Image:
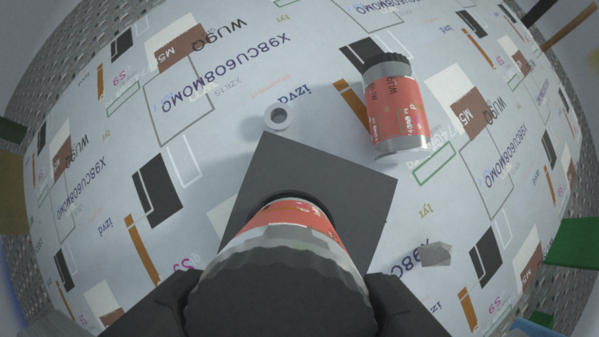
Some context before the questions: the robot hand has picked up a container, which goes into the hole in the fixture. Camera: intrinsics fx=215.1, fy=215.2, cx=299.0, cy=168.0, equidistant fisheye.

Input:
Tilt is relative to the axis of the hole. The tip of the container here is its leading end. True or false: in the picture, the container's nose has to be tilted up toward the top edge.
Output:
False

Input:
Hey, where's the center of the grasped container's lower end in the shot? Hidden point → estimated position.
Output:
[290, 238]

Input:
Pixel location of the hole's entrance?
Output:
[289, 236]

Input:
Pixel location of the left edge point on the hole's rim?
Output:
[246, 234]

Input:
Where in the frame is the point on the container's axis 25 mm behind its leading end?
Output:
[289, 250]

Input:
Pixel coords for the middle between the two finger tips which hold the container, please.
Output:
[283, 298]

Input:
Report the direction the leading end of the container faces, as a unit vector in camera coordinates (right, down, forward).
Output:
[0.00, 0.00, 1.00]

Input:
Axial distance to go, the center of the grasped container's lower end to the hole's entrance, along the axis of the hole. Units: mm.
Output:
Unclear from nearly end-on: about 0 to 18 mm. A look from the side would help.

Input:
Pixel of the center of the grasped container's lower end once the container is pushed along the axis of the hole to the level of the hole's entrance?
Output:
[291, 236]
